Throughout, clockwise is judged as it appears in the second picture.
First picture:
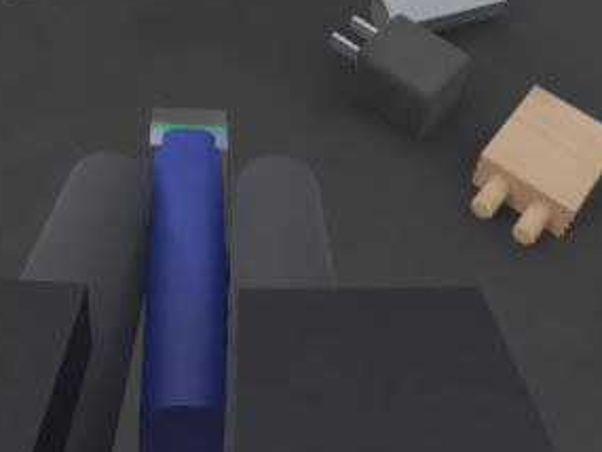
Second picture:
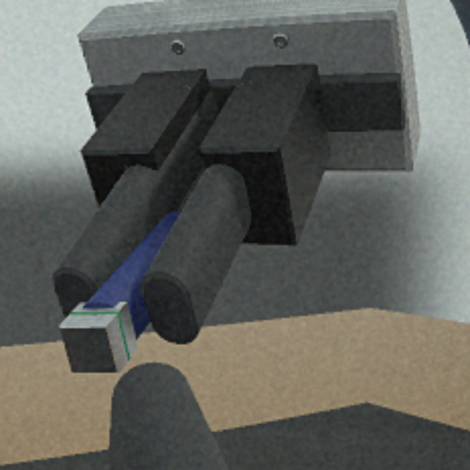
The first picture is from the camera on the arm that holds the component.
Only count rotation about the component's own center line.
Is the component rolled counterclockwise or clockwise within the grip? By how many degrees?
counterclockwise, 4°
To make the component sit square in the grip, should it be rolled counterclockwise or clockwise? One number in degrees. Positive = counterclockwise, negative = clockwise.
-4
